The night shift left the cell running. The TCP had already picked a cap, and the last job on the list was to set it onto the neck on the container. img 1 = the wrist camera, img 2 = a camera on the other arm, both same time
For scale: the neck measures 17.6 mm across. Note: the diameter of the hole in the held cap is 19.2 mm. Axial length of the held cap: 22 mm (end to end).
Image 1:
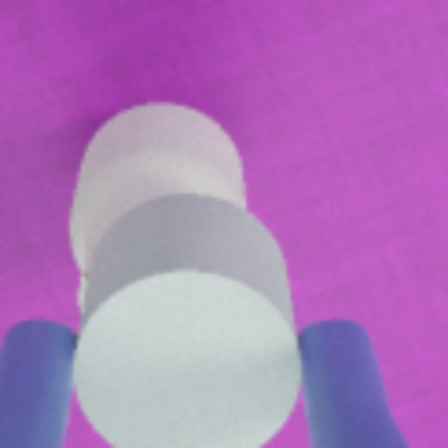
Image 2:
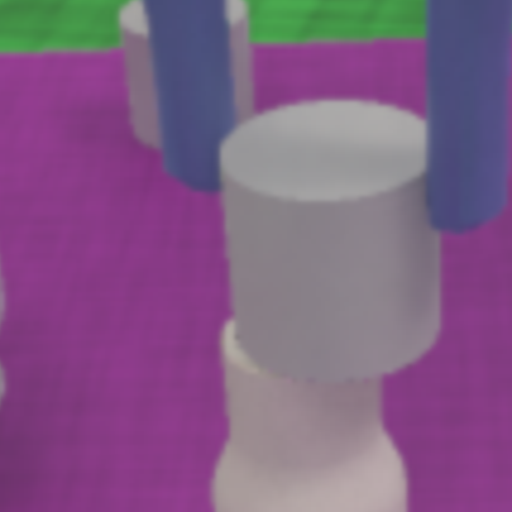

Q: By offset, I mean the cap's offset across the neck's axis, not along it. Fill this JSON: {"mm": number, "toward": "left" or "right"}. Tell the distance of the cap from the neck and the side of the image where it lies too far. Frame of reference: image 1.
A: {"mm": 3.6, "toward": "right"}

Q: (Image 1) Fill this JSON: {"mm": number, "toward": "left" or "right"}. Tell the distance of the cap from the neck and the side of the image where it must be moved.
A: {"mm": 3.6, "toward": "left"}

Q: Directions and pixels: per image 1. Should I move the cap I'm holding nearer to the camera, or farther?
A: I should move it farther.

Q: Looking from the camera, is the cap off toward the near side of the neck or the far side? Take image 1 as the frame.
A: Near side
